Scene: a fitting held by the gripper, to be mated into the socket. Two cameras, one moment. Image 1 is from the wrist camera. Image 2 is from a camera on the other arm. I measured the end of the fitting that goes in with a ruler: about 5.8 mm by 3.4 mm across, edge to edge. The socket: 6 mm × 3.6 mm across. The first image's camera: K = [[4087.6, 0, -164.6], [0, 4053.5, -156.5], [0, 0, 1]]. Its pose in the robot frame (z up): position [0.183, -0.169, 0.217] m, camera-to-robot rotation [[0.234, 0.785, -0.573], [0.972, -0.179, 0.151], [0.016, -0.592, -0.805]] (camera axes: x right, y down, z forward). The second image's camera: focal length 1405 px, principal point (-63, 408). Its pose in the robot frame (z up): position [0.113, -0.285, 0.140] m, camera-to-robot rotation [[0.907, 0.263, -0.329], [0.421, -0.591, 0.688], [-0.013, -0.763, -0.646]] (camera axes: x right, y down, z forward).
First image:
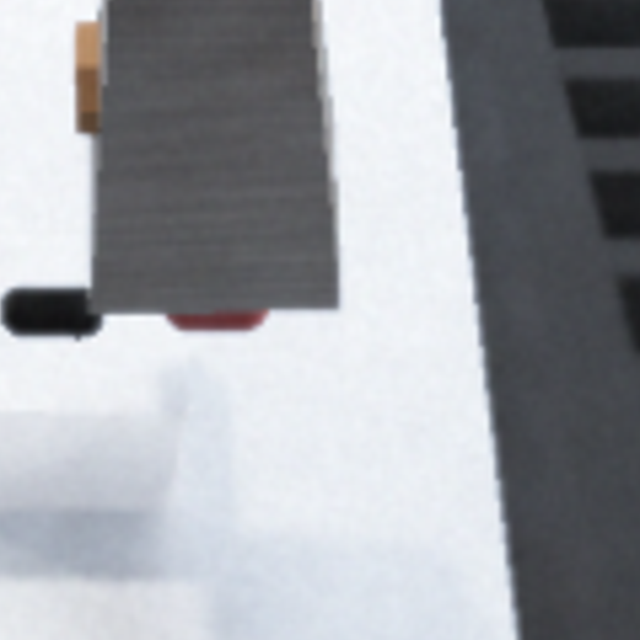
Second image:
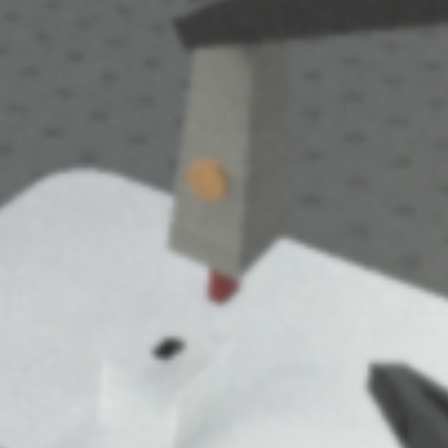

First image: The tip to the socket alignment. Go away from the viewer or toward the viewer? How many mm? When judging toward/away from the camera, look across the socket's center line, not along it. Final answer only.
Away, 2 mm
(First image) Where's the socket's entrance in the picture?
(51, 312)
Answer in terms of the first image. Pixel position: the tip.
(215, 308)
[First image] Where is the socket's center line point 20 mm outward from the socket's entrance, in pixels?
(74, 124)
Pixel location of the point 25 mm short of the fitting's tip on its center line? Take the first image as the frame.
(210, 58)
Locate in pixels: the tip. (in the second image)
(223, 293)
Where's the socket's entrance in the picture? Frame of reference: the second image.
(168, 348)
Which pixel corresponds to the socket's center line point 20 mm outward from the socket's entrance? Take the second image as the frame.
(182, 231)
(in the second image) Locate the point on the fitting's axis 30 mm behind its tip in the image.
(237, 114)
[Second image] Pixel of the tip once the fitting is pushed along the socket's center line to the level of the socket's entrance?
(218, 328)
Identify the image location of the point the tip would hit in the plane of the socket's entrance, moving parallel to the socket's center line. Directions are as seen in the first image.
(205, 364)
